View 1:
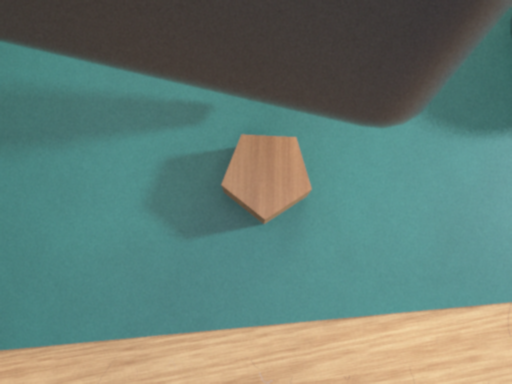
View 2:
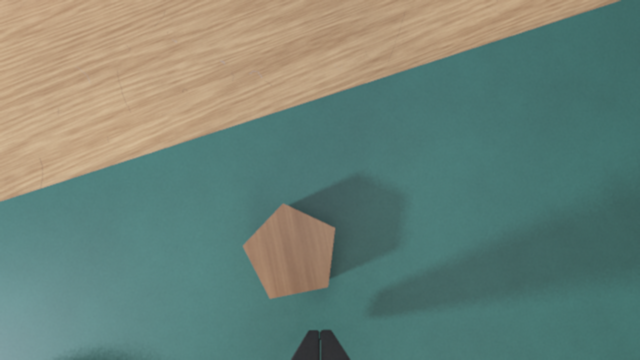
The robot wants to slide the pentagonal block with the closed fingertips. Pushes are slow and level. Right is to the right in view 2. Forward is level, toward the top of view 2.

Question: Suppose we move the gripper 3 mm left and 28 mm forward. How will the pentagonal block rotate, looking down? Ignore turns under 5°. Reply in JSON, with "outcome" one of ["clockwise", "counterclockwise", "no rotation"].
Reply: {"outcome": "counterclockwise"}

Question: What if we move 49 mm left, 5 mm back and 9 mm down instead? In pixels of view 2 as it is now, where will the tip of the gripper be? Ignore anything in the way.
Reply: (208, 345)
